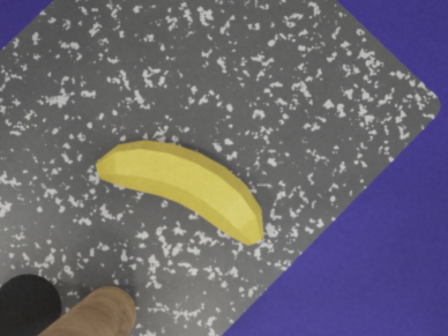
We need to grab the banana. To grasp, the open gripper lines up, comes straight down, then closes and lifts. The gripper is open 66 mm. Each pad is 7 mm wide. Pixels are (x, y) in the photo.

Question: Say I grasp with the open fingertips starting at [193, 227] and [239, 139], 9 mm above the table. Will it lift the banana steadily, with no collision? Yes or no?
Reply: Yes
